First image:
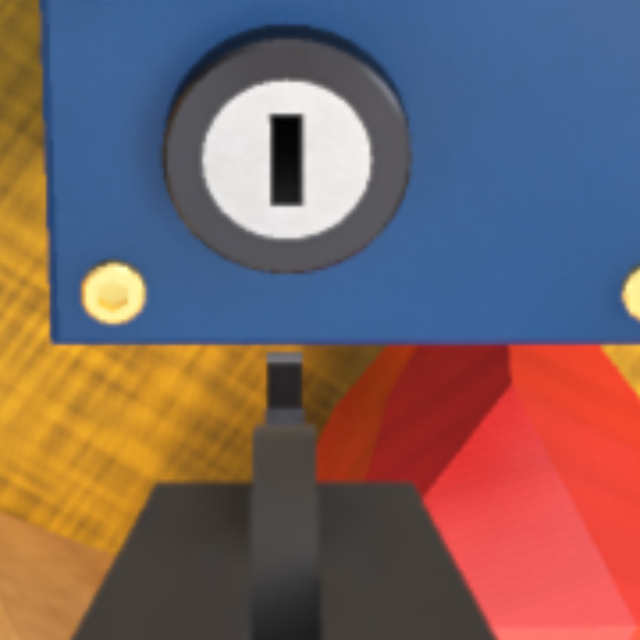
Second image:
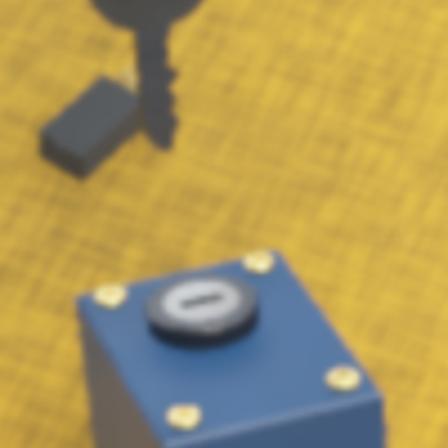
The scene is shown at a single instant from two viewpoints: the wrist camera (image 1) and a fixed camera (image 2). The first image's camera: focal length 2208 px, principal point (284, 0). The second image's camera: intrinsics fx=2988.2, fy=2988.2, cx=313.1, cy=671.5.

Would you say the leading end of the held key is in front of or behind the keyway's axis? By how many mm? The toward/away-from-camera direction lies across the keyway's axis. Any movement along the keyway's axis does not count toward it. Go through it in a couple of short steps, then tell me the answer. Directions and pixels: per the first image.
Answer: The first image: tip at (284, 366), keyway at (286, 160)
The second image: tip at (166, 148), keyway at (201, 300)
Let g be the gap along the axis, d the offset away from the first image's camera, and s the offset to the right in the first image
s ≈ -0.2 mm
In the first image it looks 13.8 mm out along the axis: 0.35 g + 0.94 d = 13.8
In the second image it looks 26.2 mm out along the axis: 0.87 g - 0.12 d - 0.47 s = 26.2
Solving: g = 30.5 mm, d = 3.3 mm
Answer: Behind, 3.3 mm
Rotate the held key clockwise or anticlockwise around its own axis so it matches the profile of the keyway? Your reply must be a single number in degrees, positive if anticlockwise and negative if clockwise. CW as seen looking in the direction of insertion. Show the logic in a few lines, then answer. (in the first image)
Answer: Across its tip, its midline runs from (267, 366) to (301, 366)
Matched to the keyway, that would run from (267, 366) to (301, 366)
So it's rolled about 0°
Answer: 0
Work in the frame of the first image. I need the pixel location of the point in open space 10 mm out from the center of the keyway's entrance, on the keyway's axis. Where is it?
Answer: (287, 206)
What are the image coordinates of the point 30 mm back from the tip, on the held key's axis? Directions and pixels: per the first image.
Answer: (284, 611)
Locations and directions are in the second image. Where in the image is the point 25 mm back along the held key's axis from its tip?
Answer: (152, 11)
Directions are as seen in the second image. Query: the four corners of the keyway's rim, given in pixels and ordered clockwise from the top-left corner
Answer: (177, 302), (220, 292), (225, 299), (182, 309)
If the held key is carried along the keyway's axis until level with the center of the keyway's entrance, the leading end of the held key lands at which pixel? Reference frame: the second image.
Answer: (182, 304)
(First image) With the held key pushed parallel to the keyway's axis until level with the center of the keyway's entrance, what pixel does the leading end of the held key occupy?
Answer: (284, 199)
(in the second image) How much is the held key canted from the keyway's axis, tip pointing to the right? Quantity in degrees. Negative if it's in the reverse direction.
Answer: 0
